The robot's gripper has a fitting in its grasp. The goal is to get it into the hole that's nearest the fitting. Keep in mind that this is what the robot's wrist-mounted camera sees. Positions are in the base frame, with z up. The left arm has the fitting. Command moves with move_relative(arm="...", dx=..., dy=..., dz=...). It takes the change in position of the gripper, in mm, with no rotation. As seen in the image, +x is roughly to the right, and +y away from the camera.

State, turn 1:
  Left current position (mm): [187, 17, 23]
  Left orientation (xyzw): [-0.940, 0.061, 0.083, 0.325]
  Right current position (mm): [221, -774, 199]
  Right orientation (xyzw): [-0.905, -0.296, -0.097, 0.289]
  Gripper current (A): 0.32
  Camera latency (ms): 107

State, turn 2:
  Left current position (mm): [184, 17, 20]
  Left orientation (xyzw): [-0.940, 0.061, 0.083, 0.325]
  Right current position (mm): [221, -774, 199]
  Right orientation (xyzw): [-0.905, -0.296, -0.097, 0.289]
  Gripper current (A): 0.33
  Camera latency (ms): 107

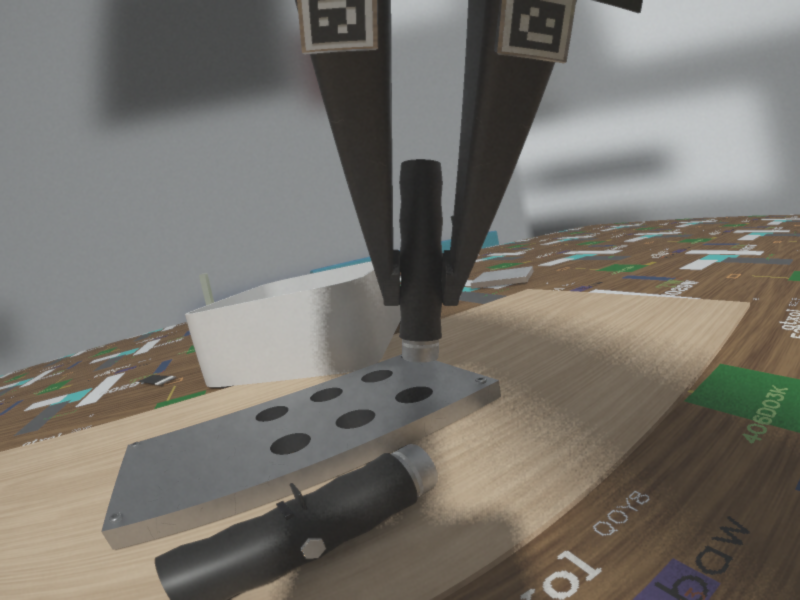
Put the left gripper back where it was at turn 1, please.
move_relative(arm="left", dx=3, dy=0, dz=3)

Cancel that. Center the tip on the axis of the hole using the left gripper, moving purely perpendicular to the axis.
move_relative(arm="left", dx=-6, dy=0, dz=0)
